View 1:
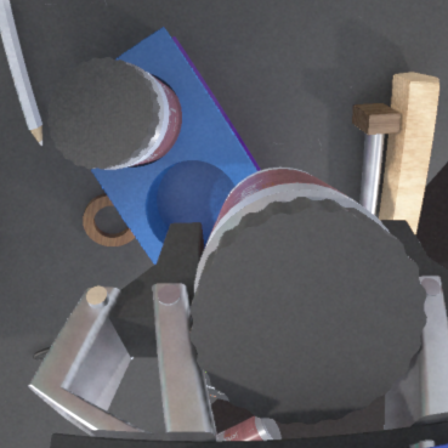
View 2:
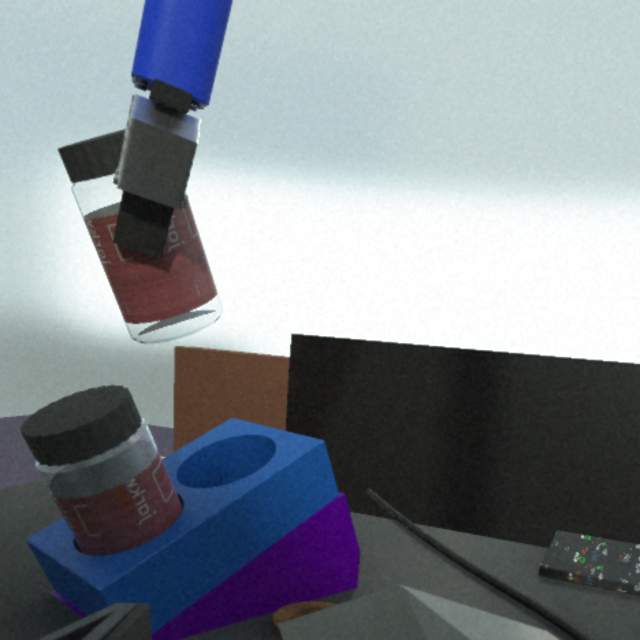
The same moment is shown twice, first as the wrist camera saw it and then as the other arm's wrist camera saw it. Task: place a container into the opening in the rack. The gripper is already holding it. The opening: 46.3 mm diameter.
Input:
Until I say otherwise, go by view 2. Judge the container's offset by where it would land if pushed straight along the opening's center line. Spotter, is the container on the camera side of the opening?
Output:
No
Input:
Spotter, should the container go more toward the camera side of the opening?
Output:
Yes
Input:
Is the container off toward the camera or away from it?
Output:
away
